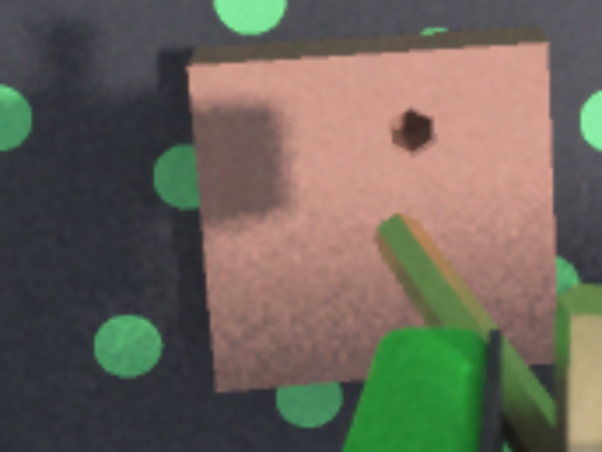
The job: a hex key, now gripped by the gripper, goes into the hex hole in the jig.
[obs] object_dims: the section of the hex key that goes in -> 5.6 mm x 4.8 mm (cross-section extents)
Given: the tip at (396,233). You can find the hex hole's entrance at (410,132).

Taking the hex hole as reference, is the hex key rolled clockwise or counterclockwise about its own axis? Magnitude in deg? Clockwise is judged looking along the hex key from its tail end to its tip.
2 deg clockwise
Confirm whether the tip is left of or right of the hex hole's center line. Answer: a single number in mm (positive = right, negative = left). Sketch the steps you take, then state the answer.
Tip at (396,233), hex hole at (410,132)
Gap along the axis ≈ 30.6 mm
Pushed straight in, it lands at (397,135)
Its miss has a component of 13.1 px left
Scale that way ≈ 7.44 px/mm
Offset = 13.1 / 7.44 = 1.8 mm
Answer: -1.8
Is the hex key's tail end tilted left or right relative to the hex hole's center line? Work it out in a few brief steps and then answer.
Tip at (396,233)
30 mm back along its center line: (490,366)
If it were straight, that would be at (395,372)
The difference has a component of 95.4 px right
At about 10.63 px/mm, that's 95.4 / 10.63 = 9.0 mm
Its tail end leans asin(9.0 / 30) = 17° that way, so its tip points left
Answer: Right
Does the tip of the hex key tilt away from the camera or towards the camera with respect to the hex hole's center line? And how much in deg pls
1 deg towards
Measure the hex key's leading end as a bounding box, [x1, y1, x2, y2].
[375, 211, 416, 254]
